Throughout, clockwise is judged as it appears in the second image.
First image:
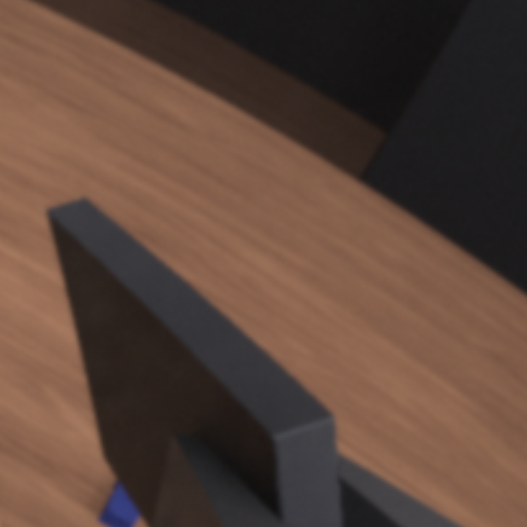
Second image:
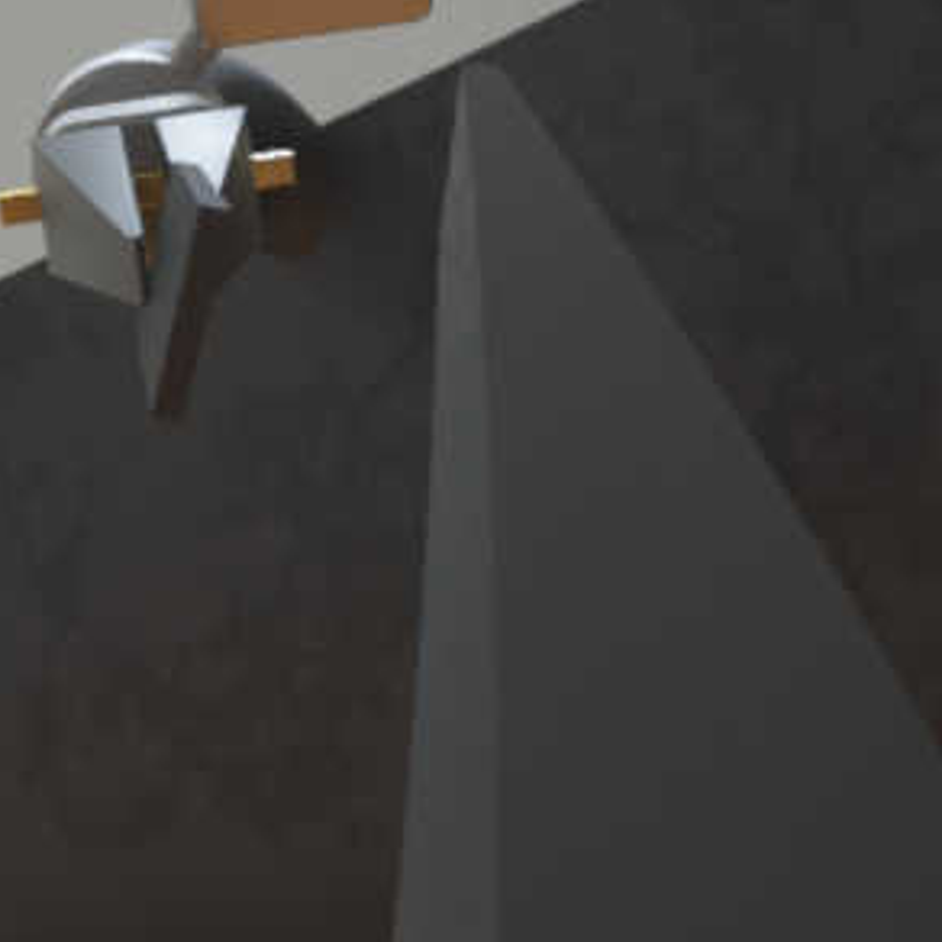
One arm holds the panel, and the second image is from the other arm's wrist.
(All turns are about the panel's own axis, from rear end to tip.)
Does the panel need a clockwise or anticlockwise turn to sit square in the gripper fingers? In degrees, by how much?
20.6° anticlockwise
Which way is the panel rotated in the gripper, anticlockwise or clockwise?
clockwise
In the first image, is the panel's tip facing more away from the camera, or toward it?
away
